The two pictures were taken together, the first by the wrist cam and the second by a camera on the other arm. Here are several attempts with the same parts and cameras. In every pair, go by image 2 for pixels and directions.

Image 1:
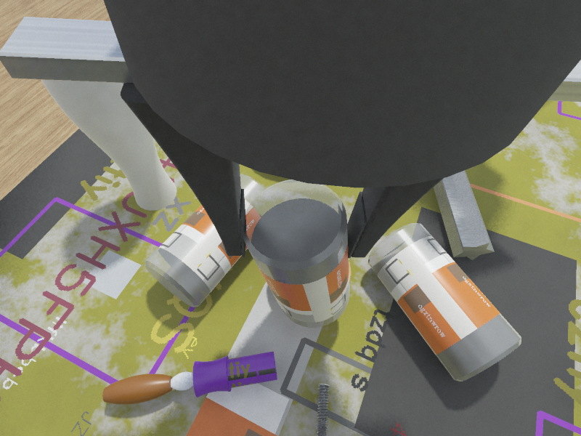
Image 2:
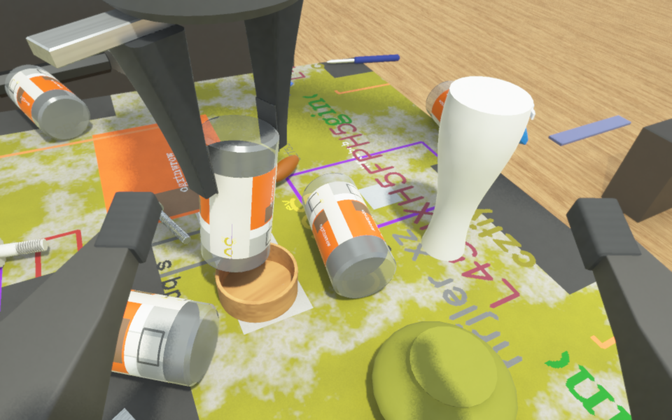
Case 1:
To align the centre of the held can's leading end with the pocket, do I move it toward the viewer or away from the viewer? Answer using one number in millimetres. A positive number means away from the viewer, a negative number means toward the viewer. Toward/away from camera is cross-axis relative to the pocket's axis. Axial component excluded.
-12.4
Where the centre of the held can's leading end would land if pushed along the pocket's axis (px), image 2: (236, 257)
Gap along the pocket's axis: 4.9 mm

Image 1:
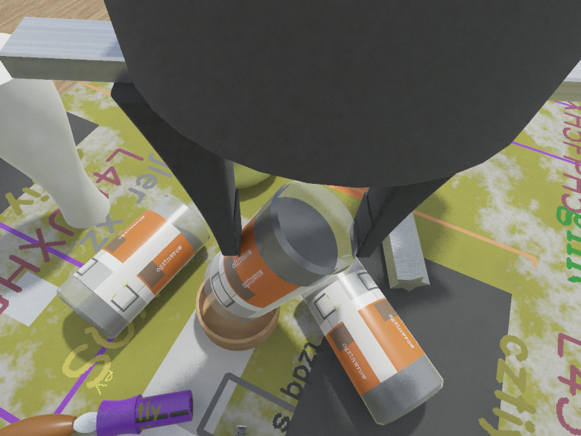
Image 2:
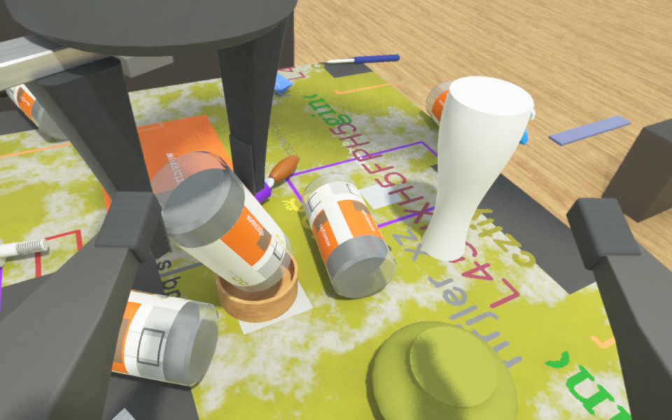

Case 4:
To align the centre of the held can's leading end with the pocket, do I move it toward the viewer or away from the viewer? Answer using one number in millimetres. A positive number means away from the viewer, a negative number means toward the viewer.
2.7
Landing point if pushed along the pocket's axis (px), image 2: (260, 273)
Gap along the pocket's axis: 12.4 mm

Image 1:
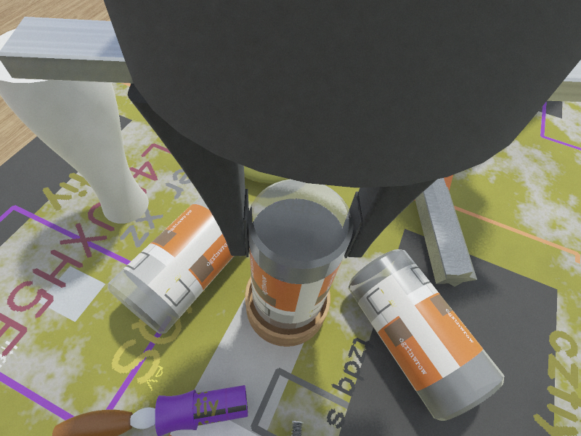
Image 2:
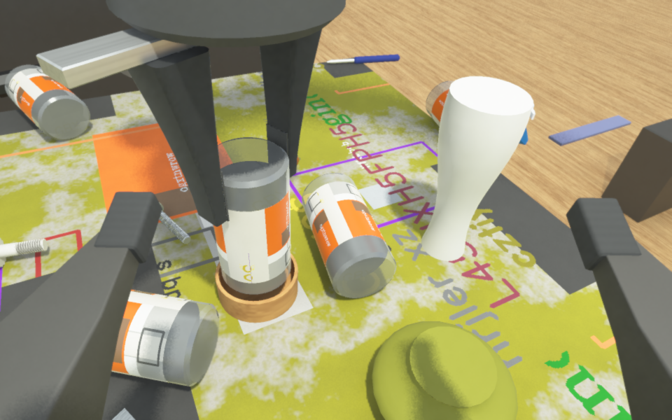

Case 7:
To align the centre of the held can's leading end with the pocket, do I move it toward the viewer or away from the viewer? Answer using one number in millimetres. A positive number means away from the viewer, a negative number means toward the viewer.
0.0
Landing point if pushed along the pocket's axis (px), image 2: (257, 270)
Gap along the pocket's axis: 1.1 mm

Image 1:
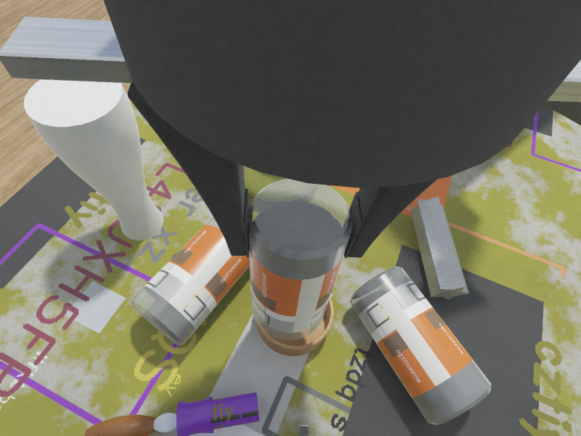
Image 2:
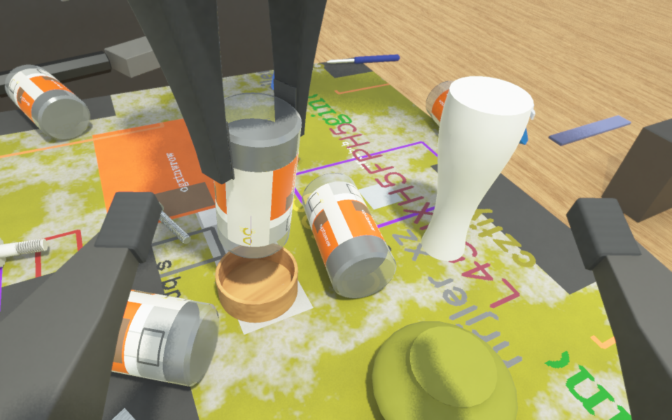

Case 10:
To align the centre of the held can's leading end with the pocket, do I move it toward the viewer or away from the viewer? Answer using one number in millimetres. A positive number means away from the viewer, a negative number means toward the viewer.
-8.2
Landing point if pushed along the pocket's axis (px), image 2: (256, 259)
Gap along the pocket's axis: 23.1 mm

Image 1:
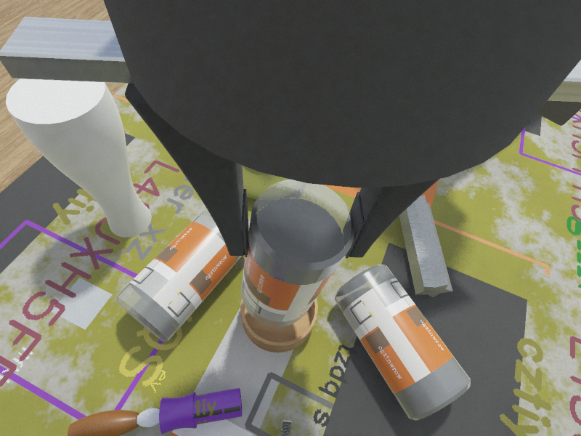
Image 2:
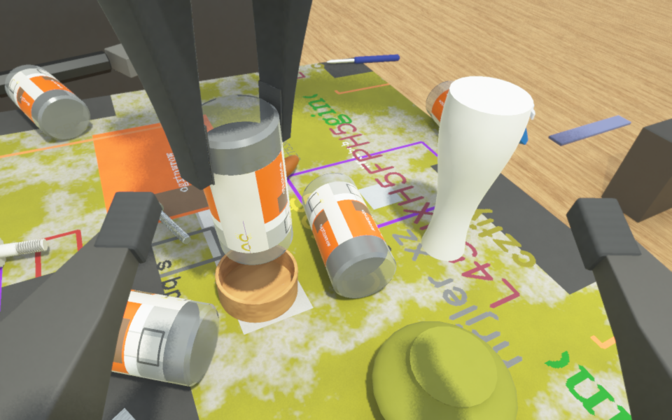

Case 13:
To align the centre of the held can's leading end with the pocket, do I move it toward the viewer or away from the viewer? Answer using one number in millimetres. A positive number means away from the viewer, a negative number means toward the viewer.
-1.9
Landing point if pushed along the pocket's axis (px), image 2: (260, 267)
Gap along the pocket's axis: 24.3 mm
